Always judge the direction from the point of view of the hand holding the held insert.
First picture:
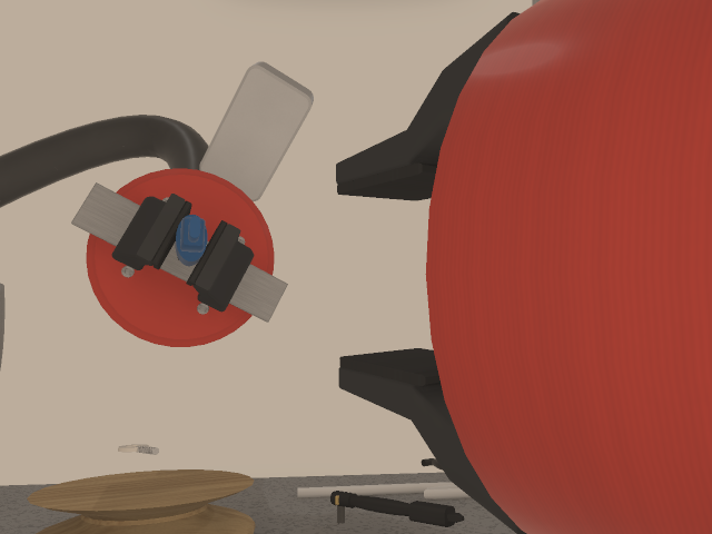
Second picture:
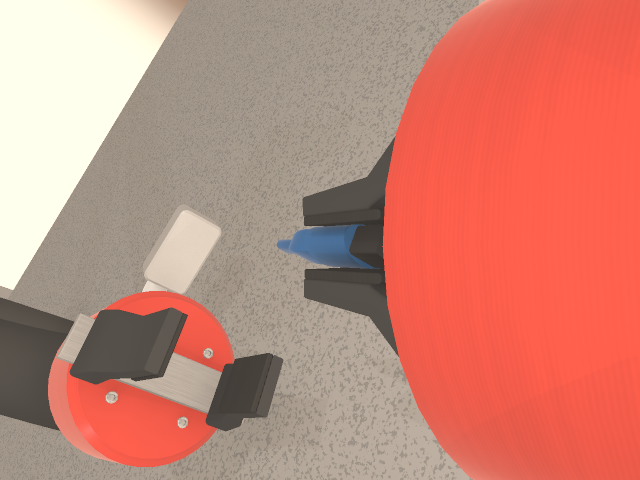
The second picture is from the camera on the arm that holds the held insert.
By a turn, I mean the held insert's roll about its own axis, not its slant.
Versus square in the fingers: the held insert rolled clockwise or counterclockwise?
clockwise

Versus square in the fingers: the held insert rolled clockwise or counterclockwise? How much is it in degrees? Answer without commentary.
clockwise, 25°
